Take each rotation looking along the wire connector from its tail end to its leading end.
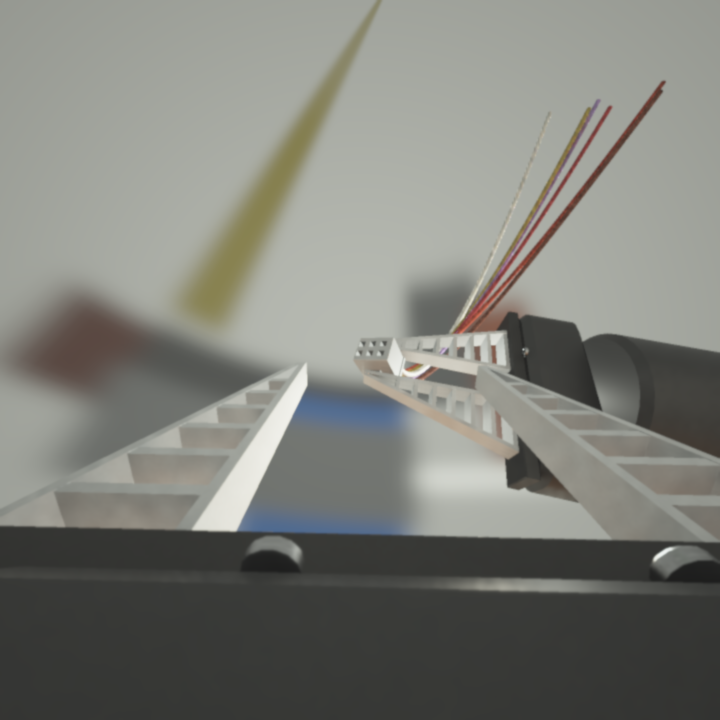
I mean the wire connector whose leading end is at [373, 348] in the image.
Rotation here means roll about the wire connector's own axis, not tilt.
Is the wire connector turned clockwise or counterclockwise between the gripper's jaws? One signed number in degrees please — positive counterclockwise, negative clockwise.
5
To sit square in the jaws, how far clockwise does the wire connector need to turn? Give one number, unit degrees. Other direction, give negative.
5
